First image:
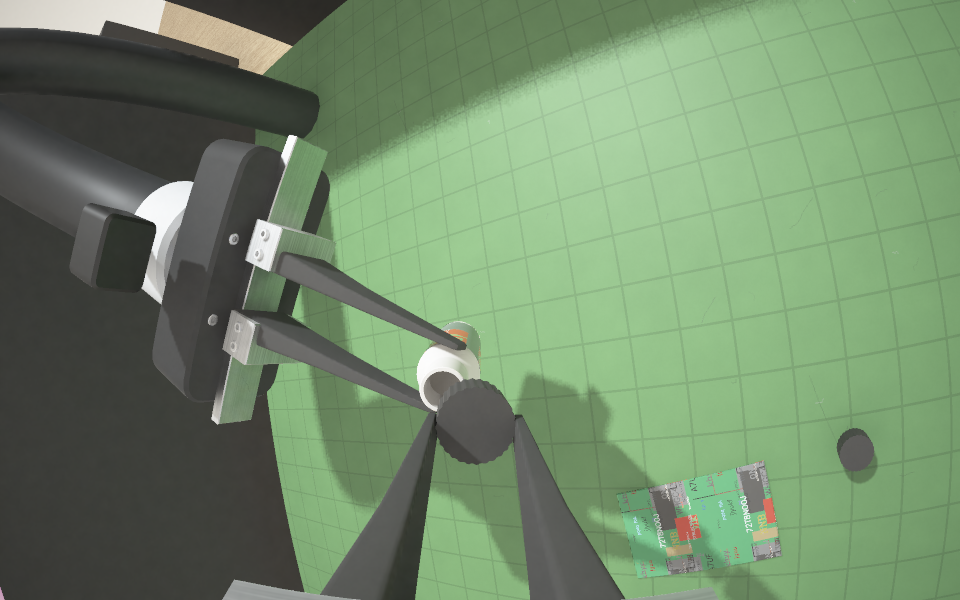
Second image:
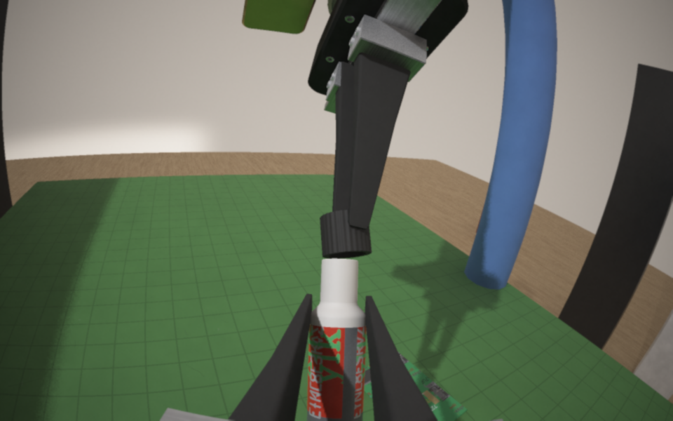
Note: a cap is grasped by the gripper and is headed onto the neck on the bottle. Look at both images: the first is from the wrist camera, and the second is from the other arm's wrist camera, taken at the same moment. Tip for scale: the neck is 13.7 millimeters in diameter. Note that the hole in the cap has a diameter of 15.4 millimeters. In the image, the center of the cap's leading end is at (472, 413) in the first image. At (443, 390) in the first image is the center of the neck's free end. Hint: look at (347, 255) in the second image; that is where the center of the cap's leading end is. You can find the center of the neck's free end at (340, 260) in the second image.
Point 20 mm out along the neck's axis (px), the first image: (436, 410)
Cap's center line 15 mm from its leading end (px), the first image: (475, 425)
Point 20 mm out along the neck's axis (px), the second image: (341, 208)
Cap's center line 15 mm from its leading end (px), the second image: (344, 219)
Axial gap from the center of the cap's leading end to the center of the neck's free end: 3.2 mm
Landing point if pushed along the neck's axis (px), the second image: (346, 263)
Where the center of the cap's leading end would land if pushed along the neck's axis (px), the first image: (473, 410)
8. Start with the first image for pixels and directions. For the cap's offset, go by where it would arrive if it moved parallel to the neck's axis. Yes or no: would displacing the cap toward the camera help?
Yes
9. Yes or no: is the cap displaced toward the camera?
No
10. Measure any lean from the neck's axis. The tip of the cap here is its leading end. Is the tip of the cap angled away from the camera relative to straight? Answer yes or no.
yes
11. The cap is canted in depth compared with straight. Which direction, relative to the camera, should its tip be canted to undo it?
Toward the camera
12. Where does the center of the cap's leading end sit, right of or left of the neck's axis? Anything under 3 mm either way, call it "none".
Right
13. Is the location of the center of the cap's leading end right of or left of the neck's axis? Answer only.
Right
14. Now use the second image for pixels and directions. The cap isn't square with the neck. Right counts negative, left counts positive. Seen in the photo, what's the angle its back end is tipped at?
6°
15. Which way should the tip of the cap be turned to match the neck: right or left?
Left
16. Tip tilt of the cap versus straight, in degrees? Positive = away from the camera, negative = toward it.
-2°
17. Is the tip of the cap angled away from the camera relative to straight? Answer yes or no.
no
